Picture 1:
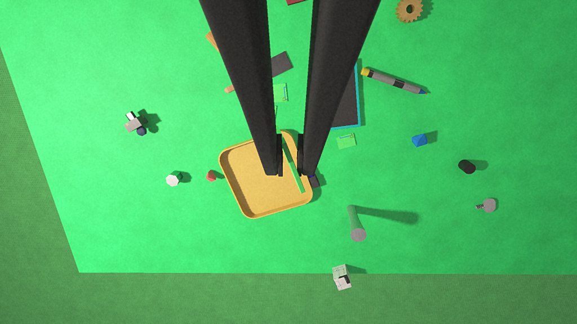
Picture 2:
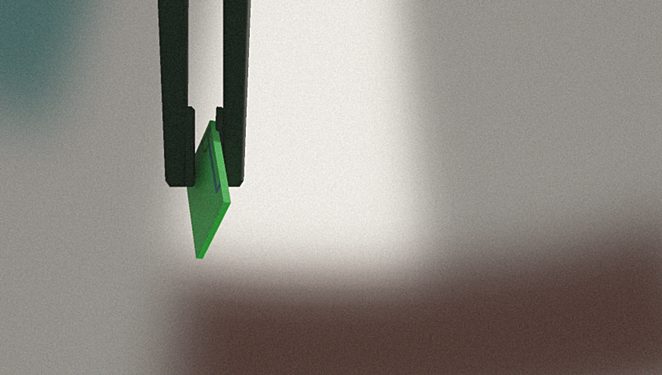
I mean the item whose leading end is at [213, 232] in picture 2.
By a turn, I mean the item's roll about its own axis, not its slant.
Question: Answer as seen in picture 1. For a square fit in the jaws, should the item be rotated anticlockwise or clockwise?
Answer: Clockwise

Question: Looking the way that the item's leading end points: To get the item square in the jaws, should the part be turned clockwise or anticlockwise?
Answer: Clockwise

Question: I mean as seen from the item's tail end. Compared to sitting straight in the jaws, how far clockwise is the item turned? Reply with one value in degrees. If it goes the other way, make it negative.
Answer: -20

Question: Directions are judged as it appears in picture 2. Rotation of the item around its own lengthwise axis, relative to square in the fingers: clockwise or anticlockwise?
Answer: Clockwise
